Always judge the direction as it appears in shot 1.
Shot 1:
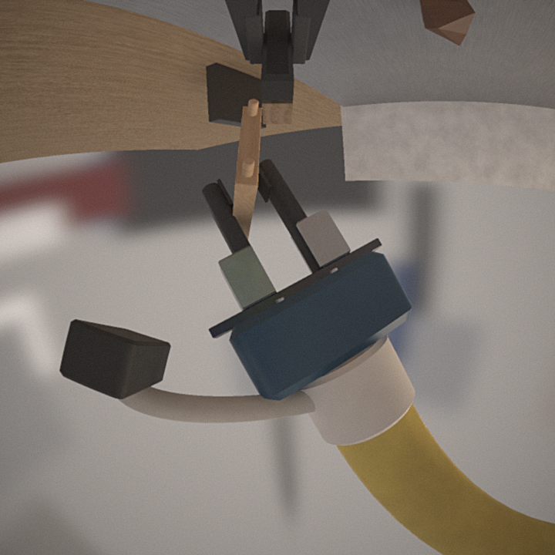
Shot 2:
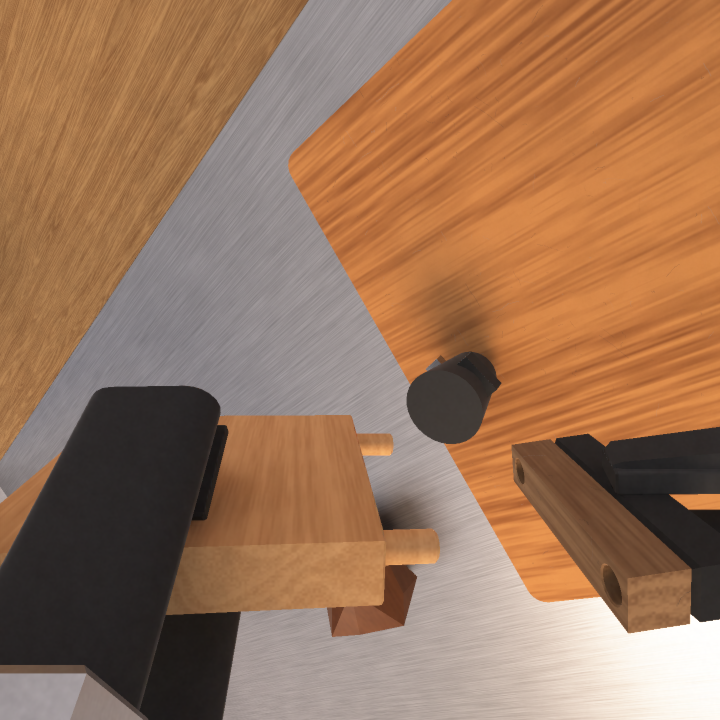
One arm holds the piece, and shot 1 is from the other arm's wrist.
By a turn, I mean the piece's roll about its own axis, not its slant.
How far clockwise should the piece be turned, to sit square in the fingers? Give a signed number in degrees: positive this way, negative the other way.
-30
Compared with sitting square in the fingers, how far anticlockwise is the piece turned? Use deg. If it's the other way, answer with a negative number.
-30
